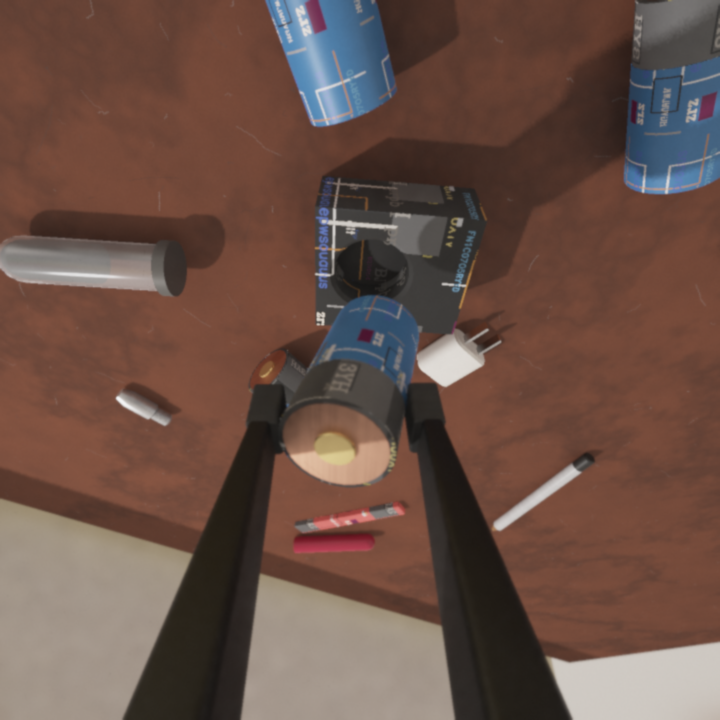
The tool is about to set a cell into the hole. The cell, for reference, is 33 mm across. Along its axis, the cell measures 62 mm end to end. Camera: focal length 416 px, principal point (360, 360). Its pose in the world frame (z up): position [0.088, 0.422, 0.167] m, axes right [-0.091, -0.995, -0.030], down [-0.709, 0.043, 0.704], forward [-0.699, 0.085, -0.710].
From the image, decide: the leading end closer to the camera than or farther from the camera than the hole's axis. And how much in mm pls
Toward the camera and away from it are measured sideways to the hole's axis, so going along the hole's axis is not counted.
2.0 mm farther
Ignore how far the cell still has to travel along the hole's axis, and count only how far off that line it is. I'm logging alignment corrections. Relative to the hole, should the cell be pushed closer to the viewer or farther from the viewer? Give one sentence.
It should be pushed closer to the viewer.
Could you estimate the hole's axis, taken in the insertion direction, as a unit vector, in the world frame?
[0.00, 0.00, -1.00]
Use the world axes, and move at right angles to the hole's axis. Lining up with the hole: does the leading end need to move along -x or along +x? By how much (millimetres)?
2.2 mm +x
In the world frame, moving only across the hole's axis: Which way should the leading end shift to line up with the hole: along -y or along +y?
+y
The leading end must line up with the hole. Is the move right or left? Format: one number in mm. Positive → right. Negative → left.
-2.4
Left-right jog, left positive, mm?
2.4 mm
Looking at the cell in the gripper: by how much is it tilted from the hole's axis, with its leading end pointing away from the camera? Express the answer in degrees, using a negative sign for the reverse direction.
11
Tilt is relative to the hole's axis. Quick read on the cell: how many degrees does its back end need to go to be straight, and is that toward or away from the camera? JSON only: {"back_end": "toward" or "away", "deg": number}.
{"back_end": "away", "deg": 11}
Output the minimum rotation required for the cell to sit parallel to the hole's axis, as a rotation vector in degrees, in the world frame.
[10, -11, 0]
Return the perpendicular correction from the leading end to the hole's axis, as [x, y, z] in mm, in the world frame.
[2.2, 2.2, 0.0]
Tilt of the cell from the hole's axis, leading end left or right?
right
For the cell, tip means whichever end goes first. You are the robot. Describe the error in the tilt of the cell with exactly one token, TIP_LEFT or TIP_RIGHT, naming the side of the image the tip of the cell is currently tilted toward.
TIP_RIGHT
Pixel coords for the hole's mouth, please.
(371, 275)
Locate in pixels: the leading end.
(376, 334)
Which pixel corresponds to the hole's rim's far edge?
(371, 306)
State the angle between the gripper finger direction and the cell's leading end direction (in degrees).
16
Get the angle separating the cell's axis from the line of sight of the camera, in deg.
32
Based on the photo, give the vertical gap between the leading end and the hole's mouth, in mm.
37.1
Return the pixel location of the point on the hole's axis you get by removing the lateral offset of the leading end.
(370, 329)
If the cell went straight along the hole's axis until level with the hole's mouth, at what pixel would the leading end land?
(376, 279)
